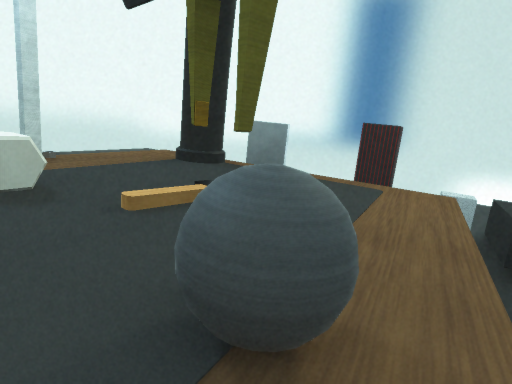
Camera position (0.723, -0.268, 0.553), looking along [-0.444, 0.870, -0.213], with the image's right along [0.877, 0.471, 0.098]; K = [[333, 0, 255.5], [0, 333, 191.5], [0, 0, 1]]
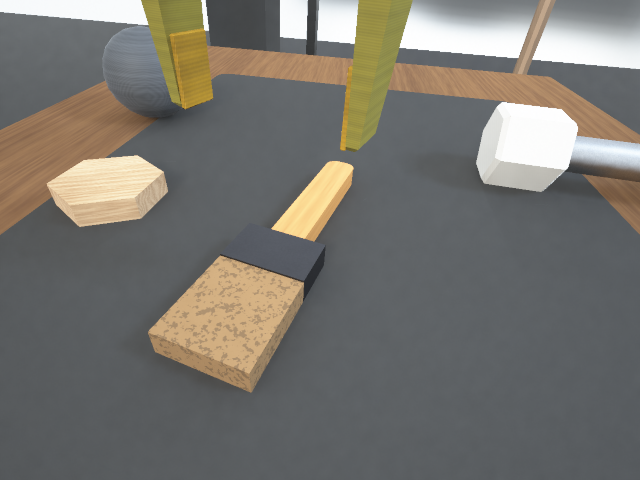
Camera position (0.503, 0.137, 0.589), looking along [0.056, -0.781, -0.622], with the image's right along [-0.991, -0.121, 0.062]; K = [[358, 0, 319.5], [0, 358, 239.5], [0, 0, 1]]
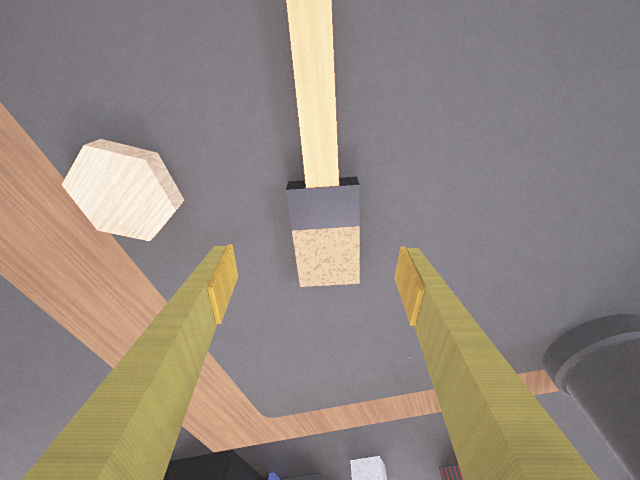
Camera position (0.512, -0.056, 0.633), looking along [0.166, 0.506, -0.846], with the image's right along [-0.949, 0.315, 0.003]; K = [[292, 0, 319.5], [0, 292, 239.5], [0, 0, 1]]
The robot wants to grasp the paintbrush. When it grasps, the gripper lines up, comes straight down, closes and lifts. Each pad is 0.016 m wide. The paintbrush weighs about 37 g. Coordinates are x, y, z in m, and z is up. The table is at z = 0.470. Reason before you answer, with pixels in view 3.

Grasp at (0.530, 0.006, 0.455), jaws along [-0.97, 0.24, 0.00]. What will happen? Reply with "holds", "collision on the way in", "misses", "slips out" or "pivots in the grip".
Open fingertips: (271, 179) and (372, 172)
Their height above the table: -0.015 m
Way in: a finger hits the table at (379, 166).
Answer: collision on the way in
